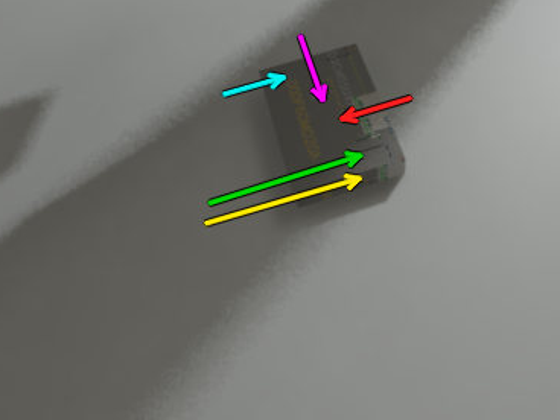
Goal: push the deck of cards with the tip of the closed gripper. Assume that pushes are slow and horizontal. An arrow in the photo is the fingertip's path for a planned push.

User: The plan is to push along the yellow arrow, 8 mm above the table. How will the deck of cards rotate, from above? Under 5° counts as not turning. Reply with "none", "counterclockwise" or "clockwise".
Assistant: counterclockwise

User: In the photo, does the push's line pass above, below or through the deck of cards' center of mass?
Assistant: Below it
